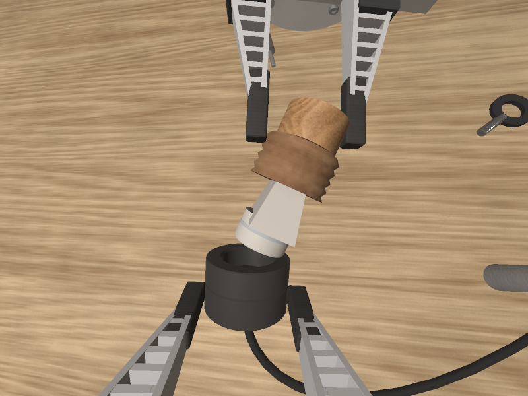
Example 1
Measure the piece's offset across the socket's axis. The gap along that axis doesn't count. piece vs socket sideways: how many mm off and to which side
4.1 mm, right

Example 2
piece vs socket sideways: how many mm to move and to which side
4.1 mm, left

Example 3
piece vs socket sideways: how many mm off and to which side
4.1 mm, right

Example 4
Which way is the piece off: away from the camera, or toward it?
toward

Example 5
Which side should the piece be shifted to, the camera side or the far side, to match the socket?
The far side, 4.8 mm.

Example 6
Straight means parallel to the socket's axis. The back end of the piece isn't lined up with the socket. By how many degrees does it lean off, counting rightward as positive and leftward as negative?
+21°

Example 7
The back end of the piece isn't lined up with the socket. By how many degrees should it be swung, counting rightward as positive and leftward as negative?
-21°

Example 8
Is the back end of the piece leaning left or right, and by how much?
Right, 21°
